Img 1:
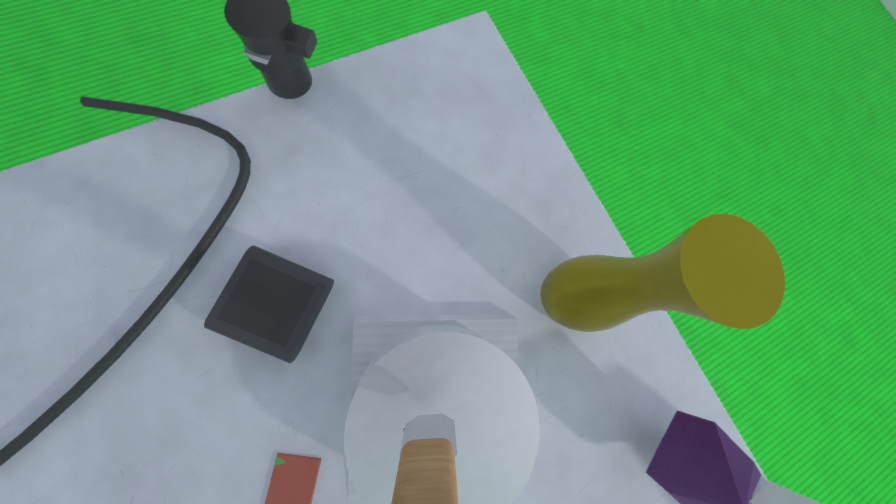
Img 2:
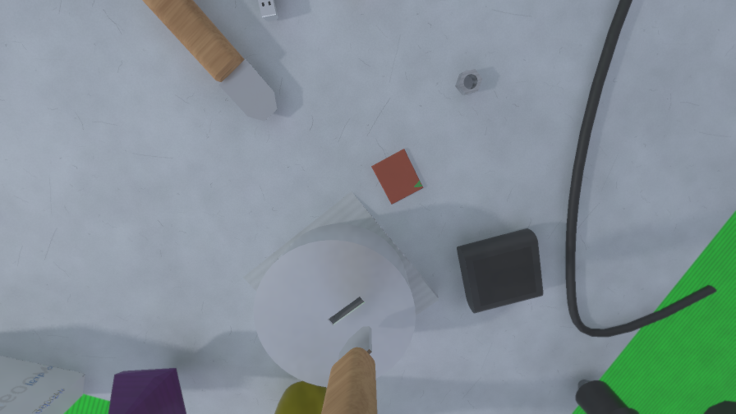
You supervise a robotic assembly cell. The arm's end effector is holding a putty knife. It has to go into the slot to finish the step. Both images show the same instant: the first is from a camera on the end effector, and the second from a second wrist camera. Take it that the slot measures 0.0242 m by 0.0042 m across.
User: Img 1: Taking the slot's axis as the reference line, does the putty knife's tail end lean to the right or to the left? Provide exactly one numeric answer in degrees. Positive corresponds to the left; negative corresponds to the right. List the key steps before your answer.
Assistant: Tip at x=430, y=415
50 mm back along its center line: x=426, y=490
If it were straight, that would be at x=442, y=472
The difference has a component of 19.9 px to the left
At about 3.13 px/mm, that's 19.9 / 3.13 = 6.4 mm
Its tail end leans asin(6.4 / 50) = 7° that way, so its tip points to the right
=> 7
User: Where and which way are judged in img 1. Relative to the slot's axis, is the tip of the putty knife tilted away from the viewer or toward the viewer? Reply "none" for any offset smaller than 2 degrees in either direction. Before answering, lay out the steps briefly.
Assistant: Tip at x=430, y=415
50 mm back along its center line: x=426, y=490
If it were straight, that would be at x=442, y=472
The difference has a component of 13.8 px away from the viewer
At about 3.21 px/mm, that's 13.8 / 3.21 = 4.3 mm
Its tail end leans asin(4.3 / 50) = 5° that way, so its tip points toward the viewer
=> toward
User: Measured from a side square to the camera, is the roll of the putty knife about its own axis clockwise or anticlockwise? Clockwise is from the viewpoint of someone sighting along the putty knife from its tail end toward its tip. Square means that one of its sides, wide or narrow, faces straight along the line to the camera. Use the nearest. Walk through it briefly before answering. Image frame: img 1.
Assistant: Across its tip, its midline runs from x=419, y=416 to x=441, y=414
Square to the camera, that would run from x=419, y=414 to x=441, y=415
So it's rolled about 7° anticlockwise
=> anticlockwise
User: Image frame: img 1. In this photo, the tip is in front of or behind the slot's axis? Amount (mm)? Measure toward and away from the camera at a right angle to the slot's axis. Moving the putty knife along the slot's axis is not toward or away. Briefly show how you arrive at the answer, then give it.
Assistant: Img 1: tip at x=430, y=415, slot at x=428, y=431
Img 2: tip at x=356, y=333, slot at x=346, y=311
Let g be the gap along the axis, d the offset away from img 1's camera, and s the offset to the right in img 1
s ≈ 2.6 mm
In img 1 it looks -6.4 mm out along the axis: 0.38 g + 0.93 d - 0.02 s = -6.4
In img 2 it looks 11.1 mm out along the axis: 0.52 g - 0.43 d + 0.74 s = 11.1
Solving: g = 9.0 mm, d = -10.5 mm
=> in front, 10.5 mm
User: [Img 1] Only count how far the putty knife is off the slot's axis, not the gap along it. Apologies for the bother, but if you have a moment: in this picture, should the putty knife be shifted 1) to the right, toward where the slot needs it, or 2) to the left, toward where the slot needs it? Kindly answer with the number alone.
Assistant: 2
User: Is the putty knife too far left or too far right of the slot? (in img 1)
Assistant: right
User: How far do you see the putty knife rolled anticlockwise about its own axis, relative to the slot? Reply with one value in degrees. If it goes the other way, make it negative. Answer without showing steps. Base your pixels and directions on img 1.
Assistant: 4
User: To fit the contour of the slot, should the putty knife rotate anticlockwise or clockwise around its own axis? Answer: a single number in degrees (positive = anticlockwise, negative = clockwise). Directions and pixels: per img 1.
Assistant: -4
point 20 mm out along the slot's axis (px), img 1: x=431, y=450
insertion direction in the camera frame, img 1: [-0.13, 0.10, 0.99]
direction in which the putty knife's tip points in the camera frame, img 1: [-0.02, -0.01, 1.00]
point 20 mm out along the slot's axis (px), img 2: x=342, y=331
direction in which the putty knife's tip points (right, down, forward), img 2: [0.00, -0.03, 1.00]
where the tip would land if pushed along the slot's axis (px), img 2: x=356, y=324
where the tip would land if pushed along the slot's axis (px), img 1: x=429, y=408
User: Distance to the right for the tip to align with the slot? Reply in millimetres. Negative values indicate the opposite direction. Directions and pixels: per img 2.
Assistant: -7.5
